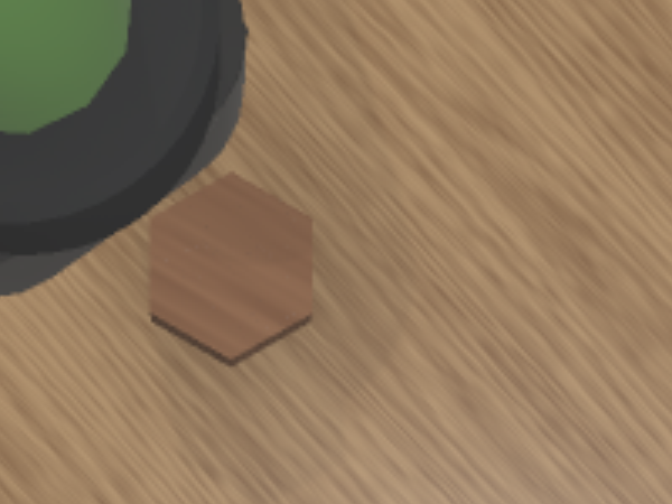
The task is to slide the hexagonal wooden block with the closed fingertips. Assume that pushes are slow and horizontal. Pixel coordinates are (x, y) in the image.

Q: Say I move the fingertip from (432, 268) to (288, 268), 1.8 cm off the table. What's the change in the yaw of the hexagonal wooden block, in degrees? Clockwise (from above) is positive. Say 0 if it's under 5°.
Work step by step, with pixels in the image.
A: In the image, it goes mostly left.
The center of mass is at (231, 271).
The push's line passes through the center of mass.
Pushing left, through the center of mass, slides it with almost no turn.
Answer: 0
